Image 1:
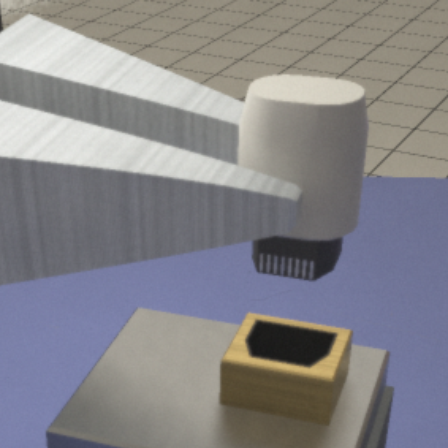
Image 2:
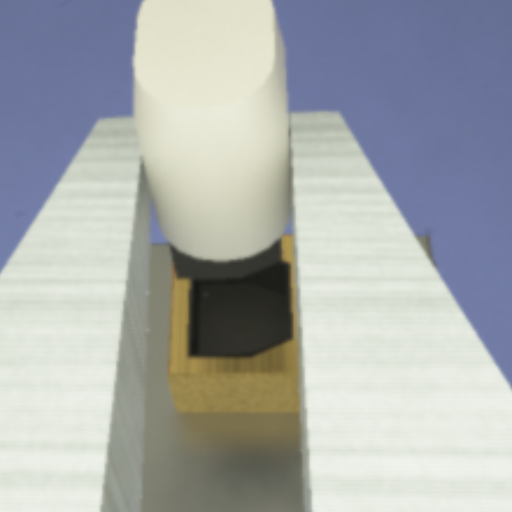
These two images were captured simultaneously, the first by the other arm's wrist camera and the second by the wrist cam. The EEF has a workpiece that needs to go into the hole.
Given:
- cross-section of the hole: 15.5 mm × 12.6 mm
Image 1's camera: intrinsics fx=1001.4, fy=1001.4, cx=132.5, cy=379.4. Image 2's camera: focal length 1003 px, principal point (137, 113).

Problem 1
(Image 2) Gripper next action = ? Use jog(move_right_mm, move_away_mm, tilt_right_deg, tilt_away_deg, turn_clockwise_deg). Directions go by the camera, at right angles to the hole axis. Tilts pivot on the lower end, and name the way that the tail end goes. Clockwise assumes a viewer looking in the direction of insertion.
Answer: jog(0.0, 0.1, 0, 0, 0)
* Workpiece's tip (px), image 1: (293, 262)
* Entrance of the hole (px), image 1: (288, 343)
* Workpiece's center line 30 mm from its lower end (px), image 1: (305, 101)
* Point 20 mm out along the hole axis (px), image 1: (295, 250)
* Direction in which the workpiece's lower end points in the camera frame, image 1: [0.03, 0.82, 0.57]
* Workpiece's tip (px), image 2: (229, 225)
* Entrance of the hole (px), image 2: (239, 301)
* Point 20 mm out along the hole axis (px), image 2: (228, 213)
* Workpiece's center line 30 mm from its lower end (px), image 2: (206, 49)
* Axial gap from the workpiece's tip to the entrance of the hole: 18 mm
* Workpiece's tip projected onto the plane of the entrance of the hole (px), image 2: (239, 301)
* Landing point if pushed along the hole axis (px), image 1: (287, 343)
